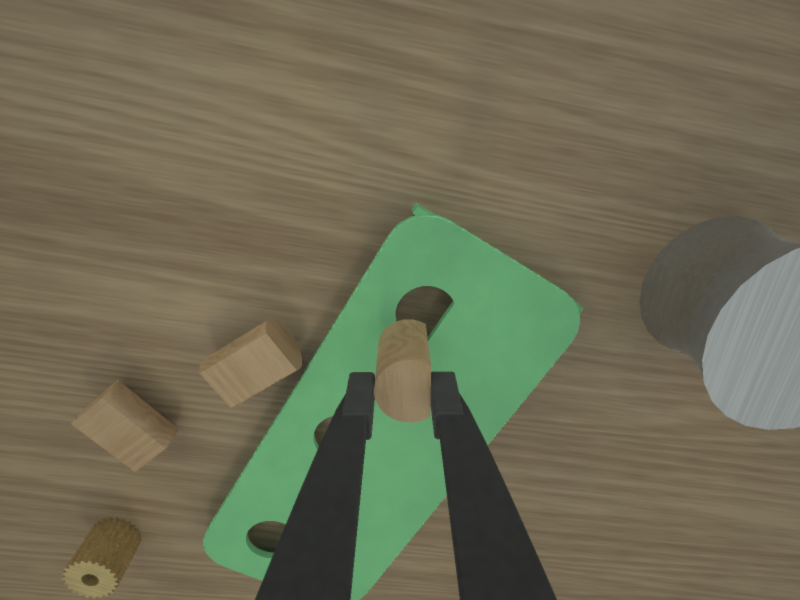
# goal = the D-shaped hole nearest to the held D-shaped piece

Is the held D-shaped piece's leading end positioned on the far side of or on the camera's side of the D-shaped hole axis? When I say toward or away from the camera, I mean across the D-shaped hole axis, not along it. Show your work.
Leading end at [408, 347], D-shaped hole at [425, 314]
Gap along the axis ≈ 9.0 mm
Pushed straight in, it lands at [406, 336]
Its miss has a component of 17.9 px away from the camera
Scale that way ≈ 2.35 px/mm
Offset = 17.9 / 2.35 = 7.6 mm
Final answer: far side

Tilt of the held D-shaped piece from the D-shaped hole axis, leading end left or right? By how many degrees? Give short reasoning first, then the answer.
Leading end at [408, 347]
30 mm back along its center line: [409, 389]
If it were straight, that would be at [414, 391]
The difference has a component of 3.6 px left
At about 3.19 px/mm, that's 3.6 / 3.19 = 1.1 mm
Its rear end leans asin(1.1 / 30) = 2° that way, so its leading end points right
Final answer: right, 2 degrees

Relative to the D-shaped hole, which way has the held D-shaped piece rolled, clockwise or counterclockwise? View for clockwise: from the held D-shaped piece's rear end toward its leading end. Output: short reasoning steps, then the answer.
Across its leading end, its midline runs from [384, 347] to [431, 346]
Matched to the D-shaped hole, that would run from [387, 335] to [428, 358]
So it's rolled about 32° counterclockwise
Final answer: counterclockwise

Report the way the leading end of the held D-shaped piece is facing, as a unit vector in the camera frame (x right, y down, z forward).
[0.00, -0.36, 0.93]

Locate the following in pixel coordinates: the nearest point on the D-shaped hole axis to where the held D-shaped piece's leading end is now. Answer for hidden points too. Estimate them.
[428, 324]
